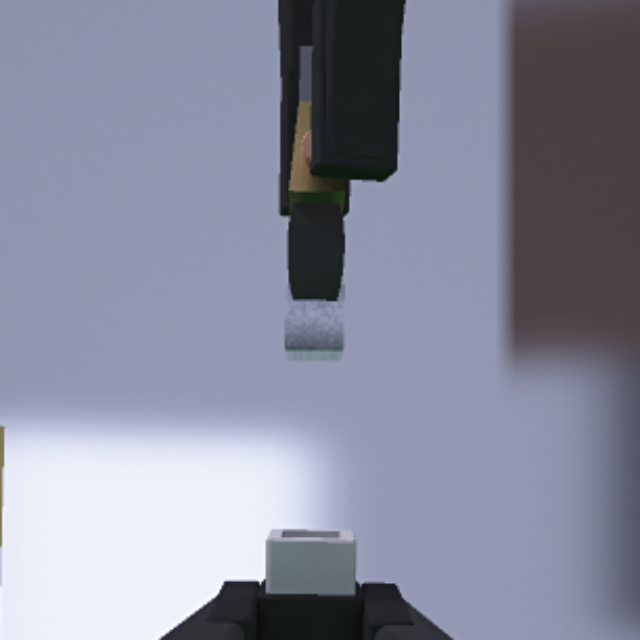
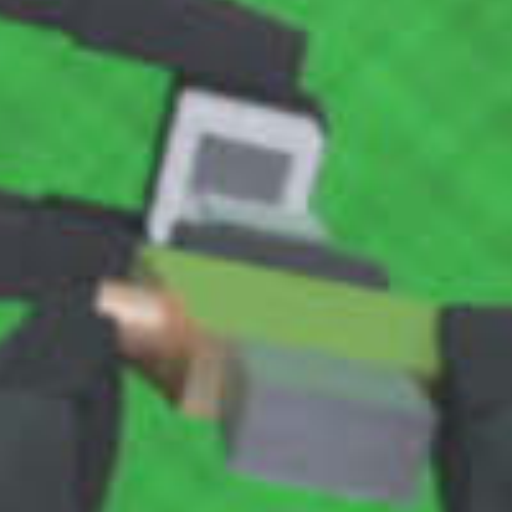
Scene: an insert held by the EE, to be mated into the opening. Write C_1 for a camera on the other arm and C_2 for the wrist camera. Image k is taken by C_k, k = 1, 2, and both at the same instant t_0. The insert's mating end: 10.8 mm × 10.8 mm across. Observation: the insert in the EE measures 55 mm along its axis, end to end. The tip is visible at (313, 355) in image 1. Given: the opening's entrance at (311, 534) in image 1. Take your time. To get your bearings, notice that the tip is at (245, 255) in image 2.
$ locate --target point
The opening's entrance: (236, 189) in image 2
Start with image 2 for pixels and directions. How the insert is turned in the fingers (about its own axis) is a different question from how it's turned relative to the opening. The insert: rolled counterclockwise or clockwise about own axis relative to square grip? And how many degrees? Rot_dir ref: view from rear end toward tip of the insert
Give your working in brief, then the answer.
Across its tip, its midline runs from (193, 244) to (296, 265)
Square in the fingers, that would run from (192, 255) to (297, 255)
So it's rolled about 11° clockwise
Answer: 11° clockwise
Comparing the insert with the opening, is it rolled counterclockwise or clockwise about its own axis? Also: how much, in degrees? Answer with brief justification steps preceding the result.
Across its tip, its midline runs from (193, 244) to (296, 265)
Matched to the opening, that would run from (193, 244) to (296, 266)
So it's rolled about 0°
Answer: 0°
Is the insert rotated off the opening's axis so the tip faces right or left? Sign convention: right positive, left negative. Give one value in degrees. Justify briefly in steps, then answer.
Tip at (245, 255)
50 mm back along its center line: (323, 423)
If it were straight, that would be at (263, 412)
The difference has a component of 59.9 px right
At about 13.94 px/mm, that's 59.9 / 13.94 = 4.3 mm
Its rear end leans asin(4.3 / 50) = 5° that way, so its tip points left
Answer: -5
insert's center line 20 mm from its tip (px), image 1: (315, 249)
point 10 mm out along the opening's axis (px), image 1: (312, 482)
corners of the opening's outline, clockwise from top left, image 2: (199, 130), (296, 153), (272, 247), (176, 225)
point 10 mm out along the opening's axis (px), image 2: (238, 207)
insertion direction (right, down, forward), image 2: [-0.06, -0.17, 0.98]
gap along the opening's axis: 33.8 mm
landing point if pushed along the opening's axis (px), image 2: (237, 188)
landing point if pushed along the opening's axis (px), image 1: (310, 534)
